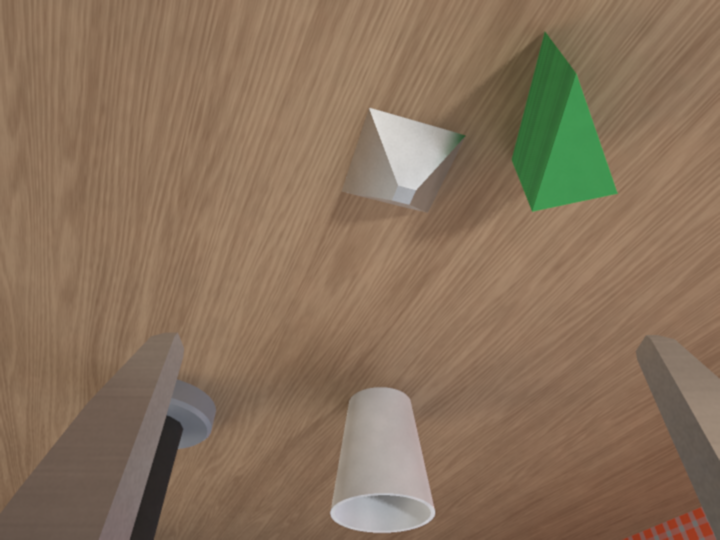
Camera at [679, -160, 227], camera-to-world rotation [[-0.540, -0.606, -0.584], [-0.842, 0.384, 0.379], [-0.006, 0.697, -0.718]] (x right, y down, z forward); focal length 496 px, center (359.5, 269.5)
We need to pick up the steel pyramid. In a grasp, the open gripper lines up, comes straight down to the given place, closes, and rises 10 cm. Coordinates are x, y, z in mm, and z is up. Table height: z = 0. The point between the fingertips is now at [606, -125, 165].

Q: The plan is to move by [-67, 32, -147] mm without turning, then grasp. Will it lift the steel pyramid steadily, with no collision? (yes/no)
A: no

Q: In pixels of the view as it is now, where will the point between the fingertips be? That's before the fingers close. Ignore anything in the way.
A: [399, 202]

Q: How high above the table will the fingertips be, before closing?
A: 18 mm
